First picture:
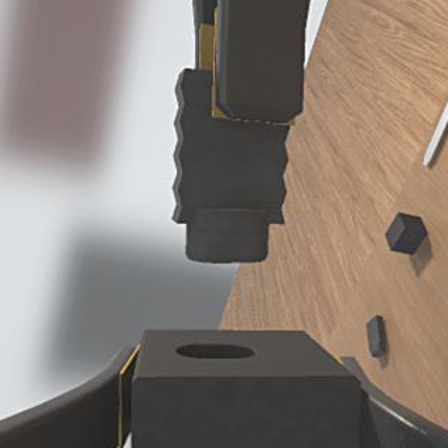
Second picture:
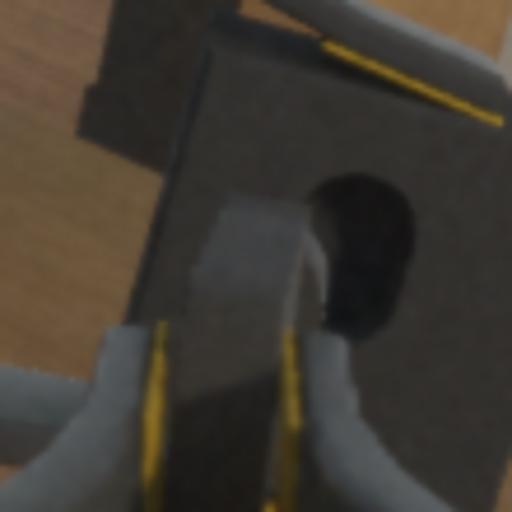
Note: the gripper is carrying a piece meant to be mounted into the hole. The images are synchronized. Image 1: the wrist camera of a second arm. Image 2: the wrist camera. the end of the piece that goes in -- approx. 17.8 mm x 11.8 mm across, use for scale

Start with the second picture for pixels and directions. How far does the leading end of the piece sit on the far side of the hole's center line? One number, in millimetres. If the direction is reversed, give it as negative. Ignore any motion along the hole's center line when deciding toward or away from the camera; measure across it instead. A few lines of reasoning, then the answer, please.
The second picture: tip at [259, 303], hole at [346, 260]
The first picture: tip at [226, 258], hole at [216, 350]
Let g be the gap along the axis, d the offset away from the second picture's camera, and s the offset to the right in the second picture
s ≈ -9.0 mm
In the second picture it looks 2.1 mm out along the axis: 0.27 g + 0.96 d + 0.09 s = 2.1
In the first picture it looks 19.2 mm out along the axis: 0.97 g + 0.12 d + 0.22 s = 19.2
Solving: g = 22.2 mm, d = -3.2 mm
Final answer: -3.2
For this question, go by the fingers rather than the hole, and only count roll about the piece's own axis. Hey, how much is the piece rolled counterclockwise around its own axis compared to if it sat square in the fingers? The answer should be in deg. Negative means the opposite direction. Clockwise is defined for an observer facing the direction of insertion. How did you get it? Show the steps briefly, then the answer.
Across its tip, its midline runs from [200, 293] to [320, 312]
Square in the fingers, that would run from [199, 299] to [320, 306]
So it's rolled about 6° clockwise
Final answer: -6
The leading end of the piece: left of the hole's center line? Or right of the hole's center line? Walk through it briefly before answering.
Tip at [259, 303], hole at [346, 260]
Gap along the axis ≈ 22.3 mm
Pushed straight in, it lands at [257, 241]
Its miss has a component of 85.7 px left
Scale that way ≈ 9.54 px/mm
Offset = 85.7 / 9.54 = 9.0 mm
Final answer: Left
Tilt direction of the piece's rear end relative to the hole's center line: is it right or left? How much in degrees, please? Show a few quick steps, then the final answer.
Tip at [259, 303]
30 mm back along its center line: [227, 407]
If it were straight, that would be at [264, 419]
The difference has a component of 34.6 px left
At about 13.27 px/mm, that's 34.6 / 13.27 = 2.6 mm
Its rear end leans asin(2.6 / 30) = 5° that way, so its tip points right
Final answer: 5° left
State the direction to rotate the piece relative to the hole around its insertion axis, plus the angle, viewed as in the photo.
clockwise, 9°
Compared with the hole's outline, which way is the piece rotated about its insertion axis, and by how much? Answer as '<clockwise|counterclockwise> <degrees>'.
counterclockwise 9
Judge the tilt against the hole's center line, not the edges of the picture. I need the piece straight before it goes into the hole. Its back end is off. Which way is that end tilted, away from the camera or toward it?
Toward the camera.
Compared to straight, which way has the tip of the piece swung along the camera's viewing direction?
Away from the camera
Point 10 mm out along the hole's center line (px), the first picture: [217, 307]
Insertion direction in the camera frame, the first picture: [-0.03, 1.00, 0.04]
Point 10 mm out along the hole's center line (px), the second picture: [352, 287]
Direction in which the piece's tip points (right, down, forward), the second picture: [0.12, -0.09, 0.99]
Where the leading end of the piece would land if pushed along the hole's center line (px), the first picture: [223, 362]
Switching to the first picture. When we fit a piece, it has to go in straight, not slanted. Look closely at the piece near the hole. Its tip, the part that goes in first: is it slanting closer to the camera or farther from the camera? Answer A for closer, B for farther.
B
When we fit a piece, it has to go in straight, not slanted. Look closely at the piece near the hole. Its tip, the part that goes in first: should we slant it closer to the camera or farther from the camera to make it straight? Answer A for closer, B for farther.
A
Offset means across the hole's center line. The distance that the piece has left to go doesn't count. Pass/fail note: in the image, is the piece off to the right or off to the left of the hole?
Off to the right
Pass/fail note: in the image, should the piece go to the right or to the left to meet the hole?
To the left
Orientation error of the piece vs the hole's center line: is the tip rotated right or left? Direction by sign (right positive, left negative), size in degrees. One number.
0
